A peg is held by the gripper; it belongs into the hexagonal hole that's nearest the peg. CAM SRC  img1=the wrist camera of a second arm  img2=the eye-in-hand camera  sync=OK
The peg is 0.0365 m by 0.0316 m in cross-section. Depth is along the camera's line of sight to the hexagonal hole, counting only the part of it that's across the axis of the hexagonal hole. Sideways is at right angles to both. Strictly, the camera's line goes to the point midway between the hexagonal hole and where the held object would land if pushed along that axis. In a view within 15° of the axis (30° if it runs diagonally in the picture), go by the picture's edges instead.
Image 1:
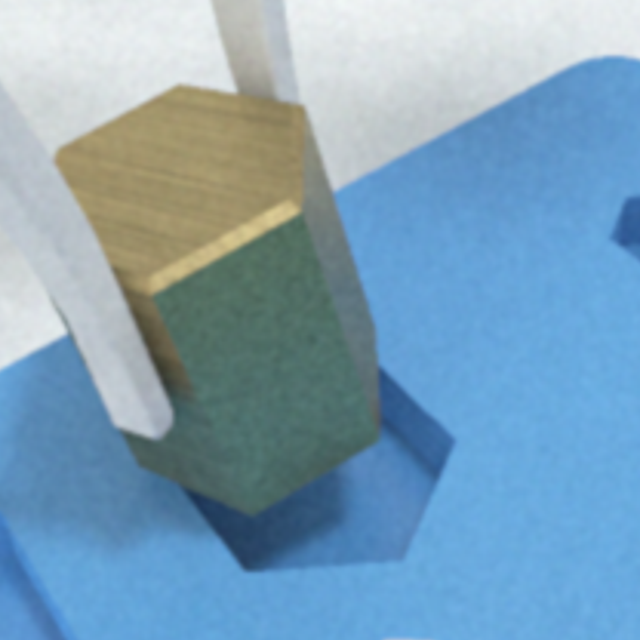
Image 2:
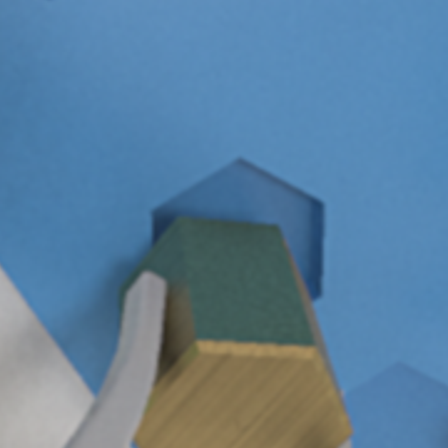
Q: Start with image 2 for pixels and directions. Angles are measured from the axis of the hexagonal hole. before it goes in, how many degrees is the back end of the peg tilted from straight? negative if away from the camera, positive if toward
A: -8.6°

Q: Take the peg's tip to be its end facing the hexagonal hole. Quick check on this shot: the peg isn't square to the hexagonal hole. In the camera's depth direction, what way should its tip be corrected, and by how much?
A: Away from the camera, 8.6°

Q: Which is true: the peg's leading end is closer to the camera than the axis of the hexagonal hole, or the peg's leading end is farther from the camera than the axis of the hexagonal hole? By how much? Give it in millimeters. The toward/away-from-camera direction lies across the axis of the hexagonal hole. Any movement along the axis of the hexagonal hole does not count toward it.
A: Farther, 2.8 mm

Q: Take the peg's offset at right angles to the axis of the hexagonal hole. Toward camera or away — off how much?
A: 2.8 mm away from the camera.

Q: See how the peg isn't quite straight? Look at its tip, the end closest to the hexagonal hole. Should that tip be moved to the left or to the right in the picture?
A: Left

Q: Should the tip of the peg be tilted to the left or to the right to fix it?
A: The tip should be tilted to the left.

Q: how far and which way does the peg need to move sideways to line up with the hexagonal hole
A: 6.9 mm right

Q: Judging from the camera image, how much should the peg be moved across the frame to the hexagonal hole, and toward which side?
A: 6.9 mm toward the right

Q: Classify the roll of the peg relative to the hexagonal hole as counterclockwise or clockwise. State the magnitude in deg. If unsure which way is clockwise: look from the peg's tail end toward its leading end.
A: Counterclockwise, 23.2°

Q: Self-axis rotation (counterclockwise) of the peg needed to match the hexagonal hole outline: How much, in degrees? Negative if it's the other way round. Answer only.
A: -23.2
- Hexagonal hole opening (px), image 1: x=308, y=453
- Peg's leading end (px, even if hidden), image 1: x=261, y=403
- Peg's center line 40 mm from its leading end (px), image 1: x=169, y=181
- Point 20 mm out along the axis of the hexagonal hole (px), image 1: x=300, y=355
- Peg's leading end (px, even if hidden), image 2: x=216, y=291
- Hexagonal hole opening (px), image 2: x=239, y=254
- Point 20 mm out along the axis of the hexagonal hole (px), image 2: x=259, y=292
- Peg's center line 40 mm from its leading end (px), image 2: x=240, y=427
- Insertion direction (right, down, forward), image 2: [-0.20, -0.32, 0.93]
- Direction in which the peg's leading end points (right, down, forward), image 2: [-0.14, -0.49, 0.86]
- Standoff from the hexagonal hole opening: 4.6 mm
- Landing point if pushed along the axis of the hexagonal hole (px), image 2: x=212, y=283
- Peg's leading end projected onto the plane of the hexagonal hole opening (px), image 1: x=264, y=424

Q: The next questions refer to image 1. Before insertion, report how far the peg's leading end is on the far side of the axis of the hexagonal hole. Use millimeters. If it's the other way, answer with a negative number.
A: 5.1
